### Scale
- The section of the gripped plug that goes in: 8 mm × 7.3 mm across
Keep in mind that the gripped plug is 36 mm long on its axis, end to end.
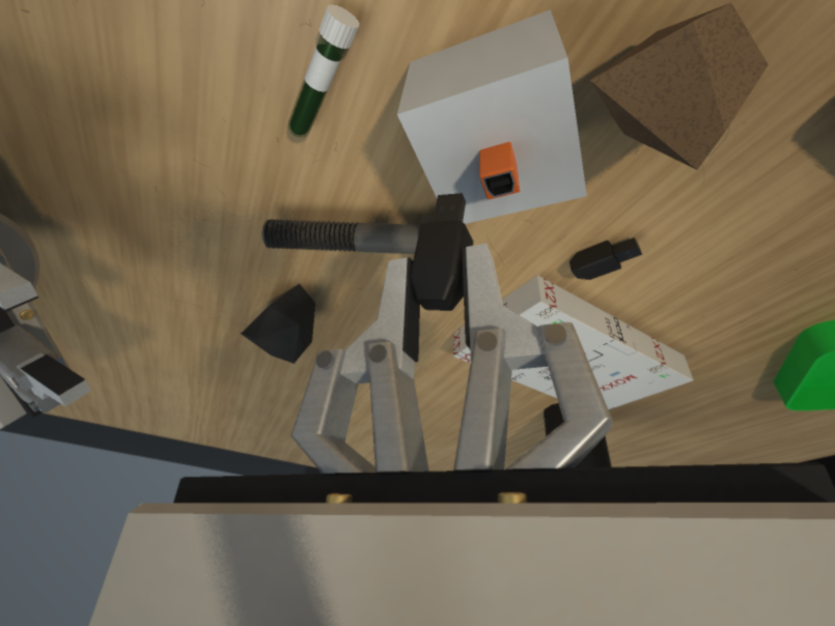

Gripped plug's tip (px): [453, 200]
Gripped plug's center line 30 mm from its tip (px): [438, 286]

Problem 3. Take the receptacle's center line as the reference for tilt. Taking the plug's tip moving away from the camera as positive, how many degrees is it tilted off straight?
-13°

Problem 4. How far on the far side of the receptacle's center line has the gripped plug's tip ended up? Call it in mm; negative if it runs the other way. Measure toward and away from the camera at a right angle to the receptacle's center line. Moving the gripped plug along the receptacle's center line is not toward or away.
0.3
